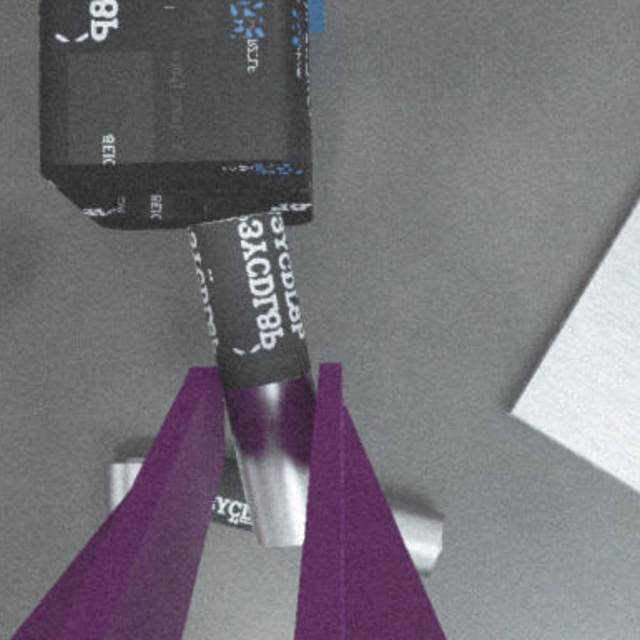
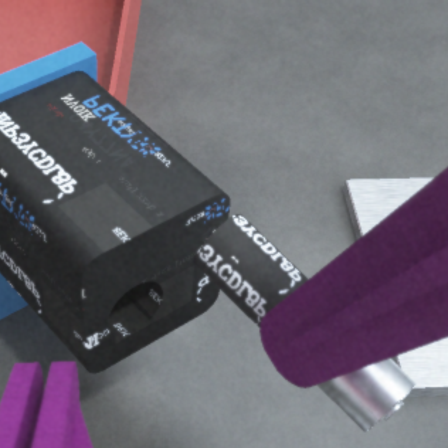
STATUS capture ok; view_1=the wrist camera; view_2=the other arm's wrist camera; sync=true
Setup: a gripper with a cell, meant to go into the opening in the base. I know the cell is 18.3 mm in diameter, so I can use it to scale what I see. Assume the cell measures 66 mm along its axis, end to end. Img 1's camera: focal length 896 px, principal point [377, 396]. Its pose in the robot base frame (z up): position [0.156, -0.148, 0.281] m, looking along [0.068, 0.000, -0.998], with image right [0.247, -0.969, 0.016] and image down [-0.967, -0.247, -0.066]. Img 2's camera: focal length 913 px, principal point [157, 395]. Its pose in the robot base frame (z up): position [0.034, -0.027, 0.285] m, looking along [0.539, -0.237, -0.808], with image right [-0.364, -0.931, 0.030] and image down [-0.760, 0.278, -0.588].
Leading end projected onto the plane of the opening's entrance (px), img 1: [233, 167]
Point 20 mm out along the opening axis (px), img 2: [178, 353]
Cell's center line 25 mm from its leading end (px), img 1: [260, 344]
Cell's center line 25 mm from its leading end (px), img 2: [282, 302]

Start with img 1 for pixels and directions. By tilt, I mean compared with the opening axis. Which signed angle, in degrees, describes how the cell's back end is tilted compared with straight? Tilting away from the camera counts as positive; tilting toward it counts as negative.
+14.0°

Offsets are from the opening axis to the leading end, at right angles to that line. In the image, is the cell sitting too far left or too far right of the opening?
Right
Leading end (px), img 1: [234, 218]

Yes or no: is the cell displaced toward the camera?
Yes

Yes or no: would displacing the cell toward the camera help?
No
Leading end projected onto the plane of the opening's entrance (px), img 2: [194, 217]
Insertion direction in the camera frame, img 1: [-0.03, -1.00, 0.07]
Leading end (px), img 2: [217, 238]
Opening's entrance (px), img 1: [160, 206]
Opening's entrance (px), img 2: [135, 309]
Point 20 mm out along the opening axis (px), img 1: [161, 295]

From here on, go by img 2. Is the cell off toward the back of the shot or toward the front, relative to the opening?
Toward the front

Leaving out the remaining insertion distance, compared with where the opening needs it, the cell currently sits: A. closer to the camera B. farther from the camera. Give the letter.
A

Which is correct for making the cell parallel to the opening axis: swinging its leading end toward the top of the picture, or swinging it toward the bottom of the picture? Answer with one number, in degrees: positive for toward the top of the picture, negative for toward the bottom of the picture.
-1.0
